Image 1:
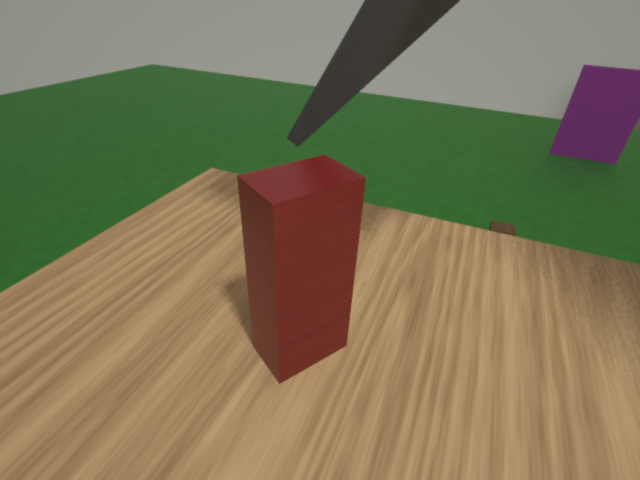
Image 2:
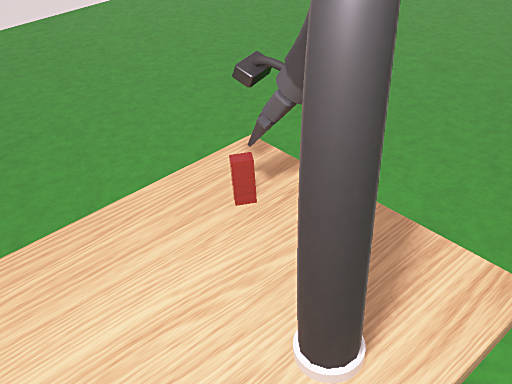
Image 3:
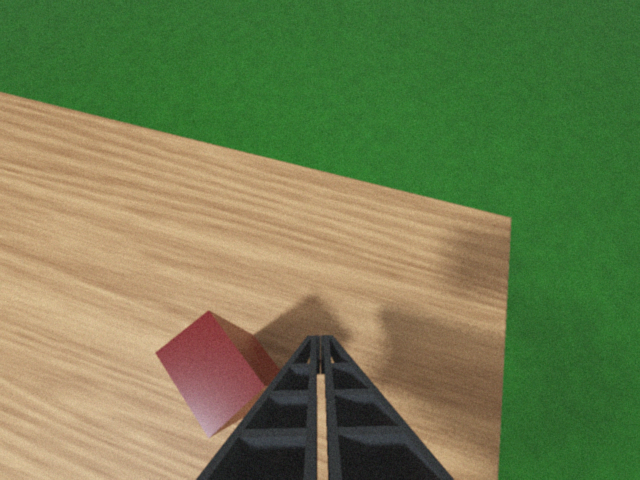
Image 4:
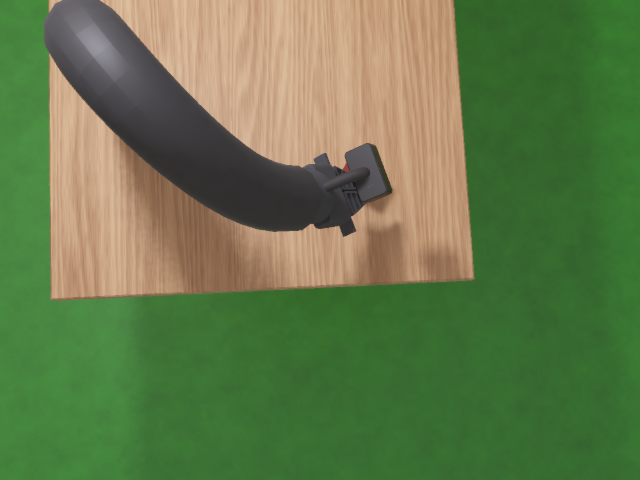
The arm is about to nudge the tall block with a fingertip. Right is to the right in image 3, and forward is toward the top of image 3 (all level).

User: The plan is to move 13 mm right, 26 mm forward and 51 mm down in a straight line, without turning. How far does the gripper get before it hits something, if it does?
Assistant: All the way
